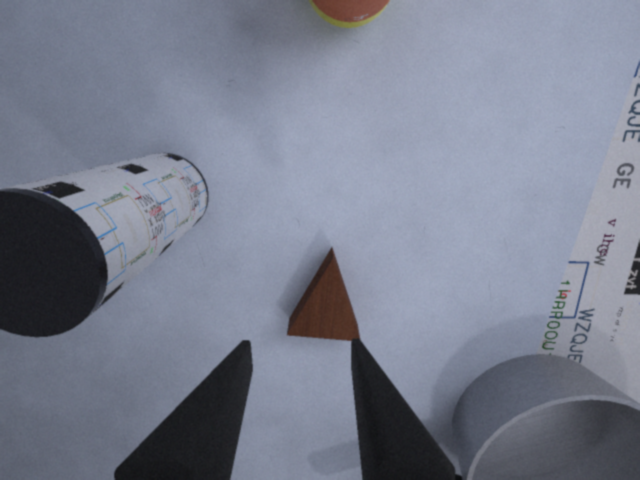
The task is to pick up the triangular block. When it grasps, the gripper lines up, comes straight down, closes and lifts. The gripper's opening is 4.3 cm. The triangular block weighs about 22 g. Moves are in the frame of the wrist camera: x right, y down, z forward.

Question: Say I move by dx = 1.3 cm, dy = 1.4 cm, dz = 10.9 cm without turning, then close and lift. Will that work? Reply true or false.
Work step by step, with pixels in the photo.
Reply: Open fingertips: (296, 329) and (356, 328)
Their height above the table: 1.2 cm
Way in: a finger hits the triangular block at (294, 331).
Answer: false

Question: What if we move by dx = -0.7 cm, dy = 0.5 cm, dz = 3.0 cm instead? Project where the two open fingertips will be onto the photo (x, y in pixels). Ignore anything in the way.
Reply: (248, 348) and (332, 347)

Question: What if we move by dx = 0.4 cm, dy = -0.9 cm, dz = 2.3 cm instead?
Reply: (267, 323) and (354, 321)

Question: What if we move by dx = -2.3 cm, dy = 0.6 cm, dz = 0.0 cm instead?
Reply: (199, 368) and (298, 367)
